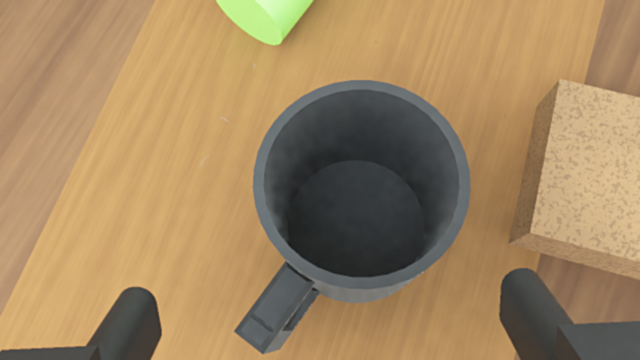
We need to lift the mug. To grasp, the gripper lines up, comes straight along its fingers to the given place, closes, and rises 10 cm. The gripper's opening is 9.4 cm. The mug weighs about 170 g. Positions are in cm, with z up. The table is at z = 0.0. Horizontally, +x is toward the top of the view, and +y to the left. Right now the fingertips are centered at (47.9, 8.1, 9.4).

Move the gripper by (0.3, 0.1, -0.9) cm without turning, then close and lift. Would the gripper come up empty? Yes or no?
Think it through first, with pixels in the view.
Open fingertips: (167, 305) and (486, 290)
Their height above the table: 8.5 cm
Way in: clear.
Between the pads: nothing. They close 0.3 cm short of it.
Answer: Yes
